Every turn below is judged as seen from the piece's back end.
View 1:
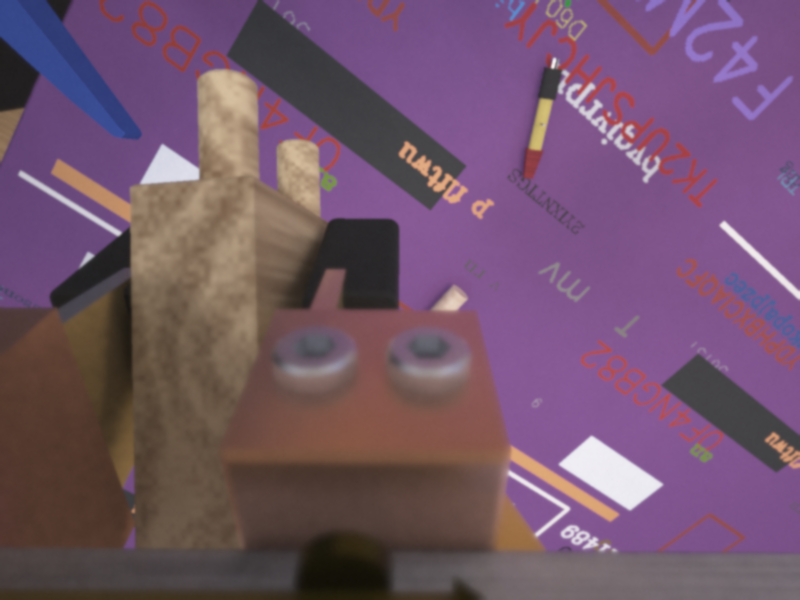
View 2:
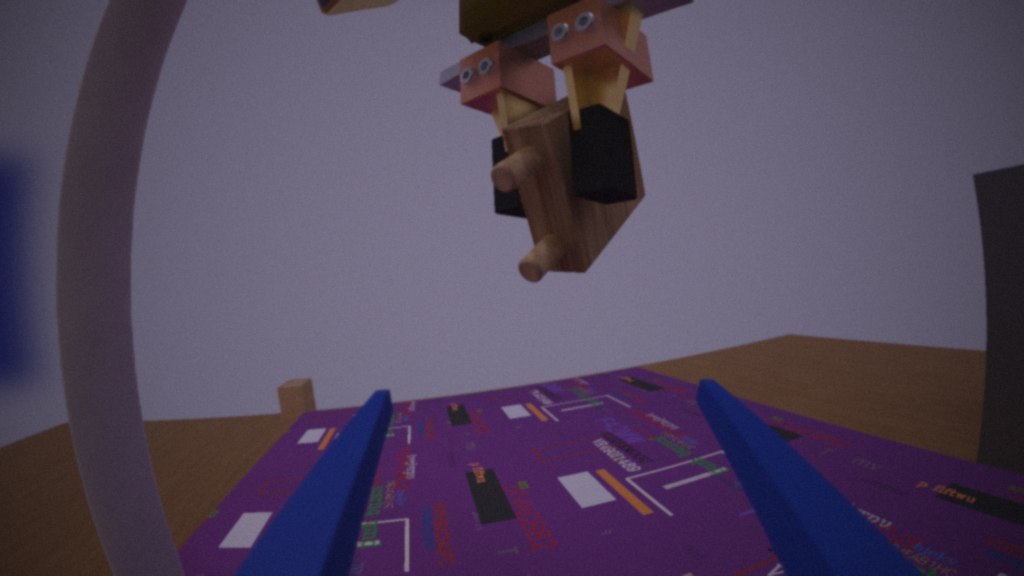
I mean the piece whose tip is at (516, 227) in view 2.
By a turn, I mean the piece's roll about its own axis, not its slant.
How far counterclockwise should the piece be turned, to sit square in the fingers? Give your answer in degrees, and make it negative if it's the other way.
-9

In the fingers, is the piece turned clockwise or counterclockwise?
Counterclockwise

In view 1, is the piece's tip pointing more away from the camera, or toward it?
Away
